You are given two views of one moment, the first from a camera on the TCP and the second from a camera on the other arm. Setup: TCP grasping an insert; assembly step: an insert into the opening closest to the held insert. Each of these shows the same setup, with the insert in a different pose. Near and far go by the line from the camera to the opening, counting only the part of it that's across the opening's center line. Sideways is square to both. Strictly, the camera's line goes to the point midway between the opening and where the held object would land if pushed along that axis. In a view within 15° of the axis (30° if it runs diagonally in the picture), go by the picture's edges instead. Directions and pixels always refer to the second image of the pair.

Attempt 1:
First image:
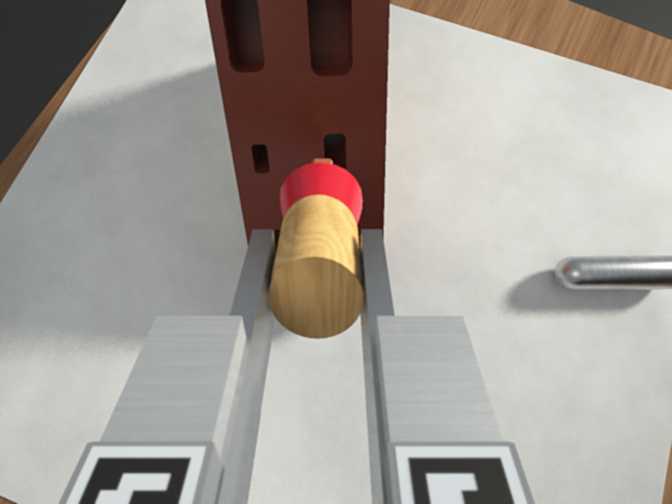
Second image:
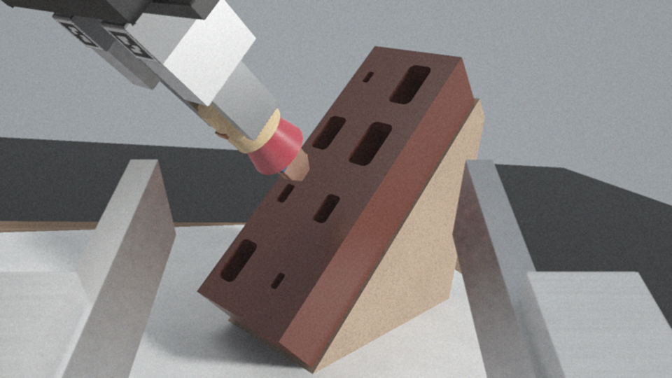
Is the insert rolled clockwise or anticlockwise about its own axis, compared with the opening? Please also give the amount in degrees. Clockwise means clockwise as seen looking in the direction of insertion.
Clockwise, 2°
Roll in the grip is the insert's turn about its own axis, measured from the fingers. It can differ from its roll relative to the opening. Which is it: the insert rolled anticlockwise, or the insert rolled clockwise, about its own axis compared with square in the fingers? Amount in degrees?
0°
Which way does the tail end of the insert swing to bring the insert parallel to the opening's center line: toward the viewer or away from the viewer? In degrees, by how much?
0°
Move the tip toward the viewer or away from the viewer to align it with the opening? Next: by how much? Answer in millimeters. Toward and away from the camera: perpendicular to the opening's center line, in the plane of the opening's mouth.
Toward, 6.4 mm
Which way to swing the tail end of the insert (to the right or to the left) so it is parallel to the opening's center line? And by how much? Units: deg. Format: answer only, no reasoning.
Right, 7°

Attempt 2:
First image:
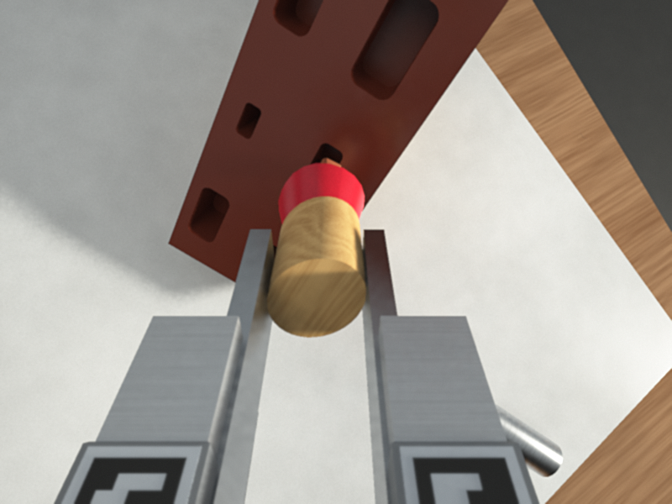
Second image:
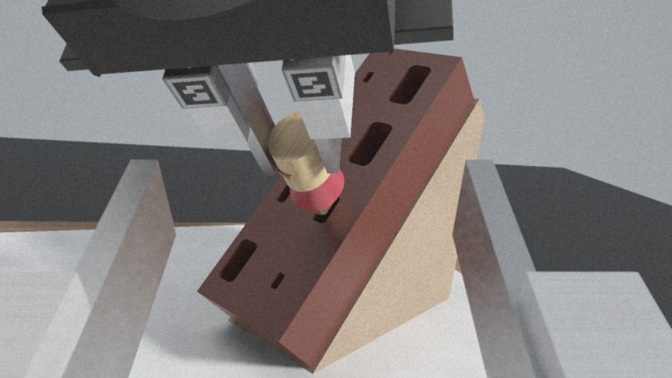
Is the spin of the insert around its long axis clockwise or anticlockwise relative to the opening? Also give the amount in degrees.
0°
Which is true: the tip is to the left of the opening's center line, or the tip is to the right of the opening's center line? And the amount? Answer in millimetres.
Right, 0.2 mm
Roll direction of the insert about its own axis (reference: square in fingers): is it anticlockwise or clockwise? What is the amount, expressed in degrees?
Clockwise, 29°
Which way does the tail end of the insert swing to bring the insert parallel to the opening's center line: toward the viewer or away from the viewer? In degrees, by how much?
Away, 13°
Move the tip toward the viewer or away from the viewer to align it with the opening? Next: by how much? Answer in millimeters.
Away, 0.4 mm
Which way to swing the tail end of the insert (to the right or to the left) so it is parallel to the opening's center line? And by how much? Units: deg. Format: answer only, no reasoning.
Left, 6°

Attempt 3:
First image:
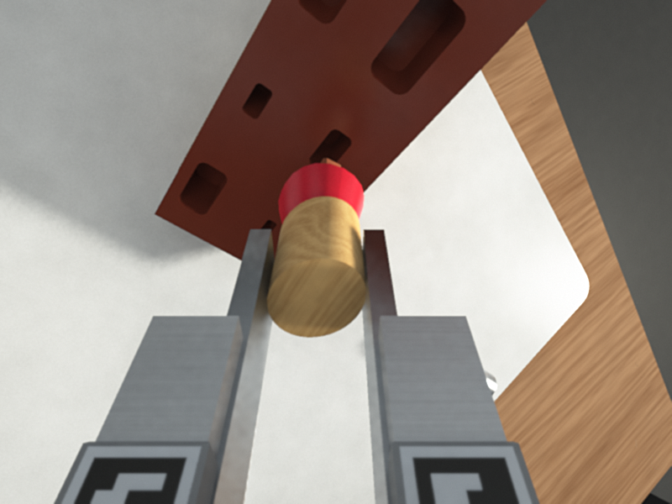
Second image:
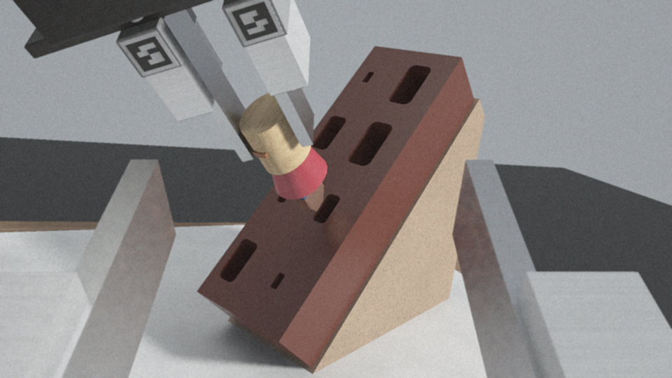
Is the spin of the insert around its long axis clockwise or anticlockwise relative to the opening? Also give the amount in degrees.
Anticlockwise, 8°
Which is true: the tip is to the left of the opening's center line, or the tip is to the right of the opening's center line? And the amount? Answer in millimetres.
Left, 2.9 mm
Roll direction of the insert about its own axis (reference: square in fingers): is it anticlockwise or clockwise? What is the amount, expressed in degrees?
Clockwise, 29°
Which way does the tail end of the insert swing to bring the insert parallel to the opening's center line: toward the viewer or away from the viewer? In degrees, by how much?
Toward, 1°
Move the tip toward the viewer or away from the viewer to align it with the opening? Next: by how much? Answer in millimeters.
Away, 1.6 mm
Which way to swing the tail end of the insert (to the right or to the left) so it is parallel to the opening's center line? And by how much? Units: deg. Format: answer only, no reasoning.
Left, 5°

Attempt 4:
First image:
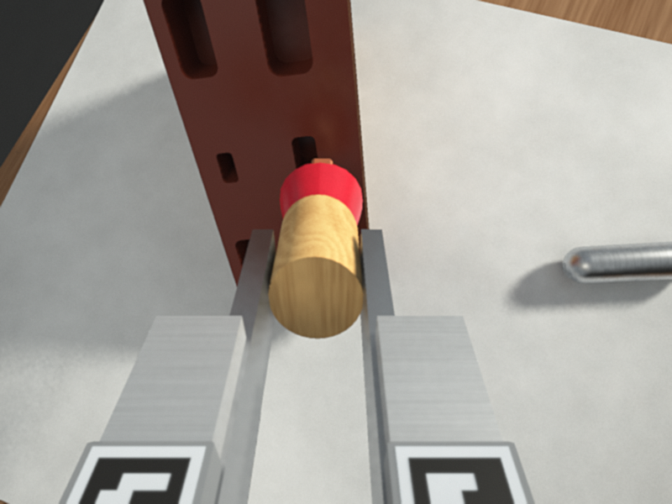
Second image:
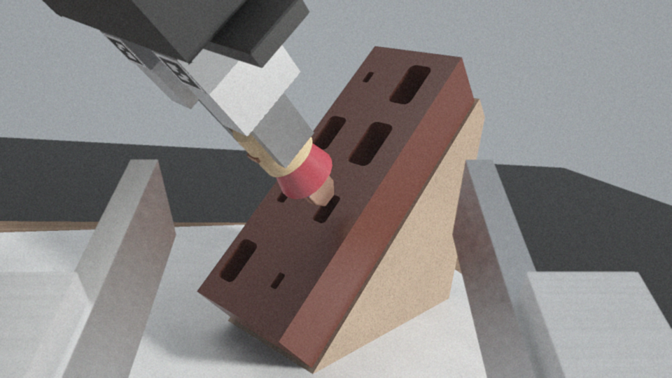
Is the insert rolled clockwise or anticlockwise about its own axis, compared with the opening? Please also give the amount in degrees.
Clockwise, 7°
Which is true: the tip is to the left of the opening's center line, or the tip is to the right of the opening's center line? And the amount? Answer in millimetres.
Right, 3.3 mm
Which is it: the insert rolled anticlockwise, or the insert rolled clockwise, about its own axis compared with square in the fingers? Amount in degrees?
0°
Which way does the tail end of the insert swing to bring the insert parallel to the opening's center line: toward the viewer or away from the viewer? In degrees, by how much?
0°
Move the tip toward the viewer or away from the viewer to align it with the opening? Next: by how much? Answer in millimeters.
Away, 5.9 mm
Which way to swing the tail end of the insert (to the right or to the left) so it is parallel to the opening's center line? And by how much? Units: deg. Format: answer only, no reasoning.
Right, 3°

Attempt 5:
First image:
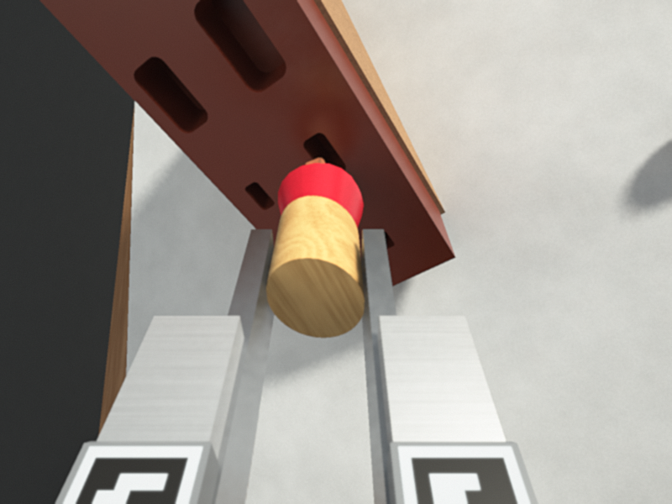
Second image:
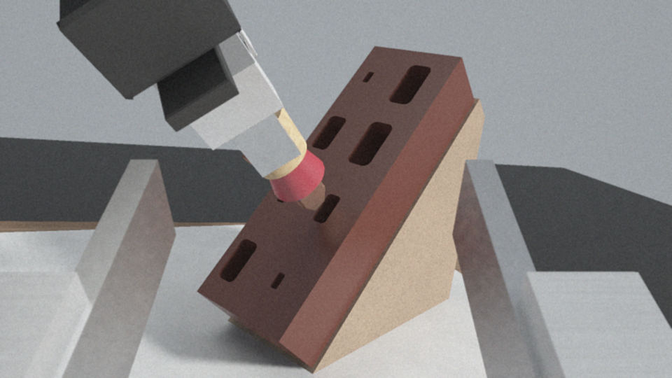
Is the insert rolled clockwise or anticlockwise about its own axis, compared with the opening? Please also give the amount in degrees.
Clockwise, 11°
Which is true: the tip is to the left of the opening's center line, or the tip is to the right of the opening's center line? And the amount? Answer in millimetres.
Left, 2.3 mm
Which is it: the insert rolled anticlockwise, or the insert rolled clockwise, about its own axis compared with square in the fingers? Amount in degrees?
Anticlockwise, 23°
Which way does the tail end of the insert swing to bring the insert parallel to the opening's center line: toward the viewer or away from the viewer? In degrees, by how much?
0°
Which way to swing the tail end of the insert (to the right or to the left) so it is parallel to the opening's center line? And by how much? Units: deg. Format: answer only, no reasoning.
0°

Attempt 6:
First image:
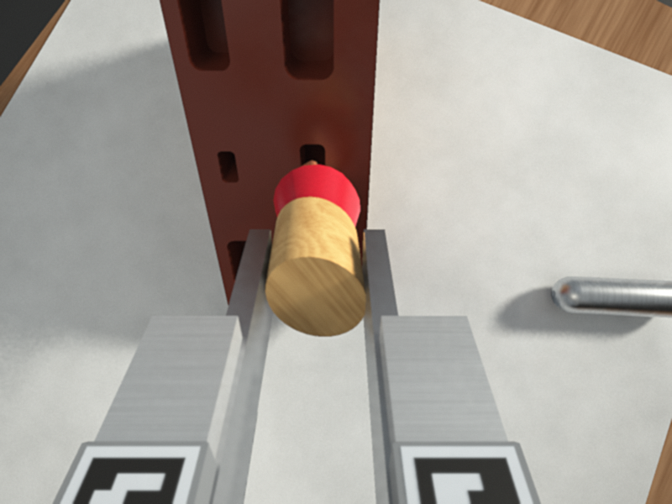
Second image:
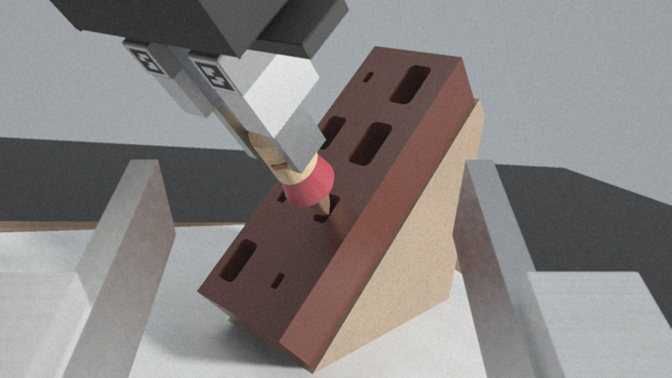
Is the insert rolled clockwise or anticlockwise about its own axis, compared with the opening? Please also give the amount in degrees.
Anticlockwise, 31°
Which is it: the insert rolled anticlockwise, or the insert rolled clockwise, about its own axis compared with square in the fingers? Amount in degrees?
Anticlockwise, 31°
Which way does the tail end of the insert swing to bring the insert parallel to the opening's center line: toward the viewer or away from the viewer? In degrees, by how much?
Away, 1°
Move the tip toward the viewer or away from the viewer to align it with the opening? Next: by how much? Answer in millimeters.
Away, 1.8 mm
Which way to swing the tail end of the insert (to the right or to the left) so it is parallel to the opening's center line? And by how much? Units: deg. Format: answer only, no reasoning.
Left, 2°
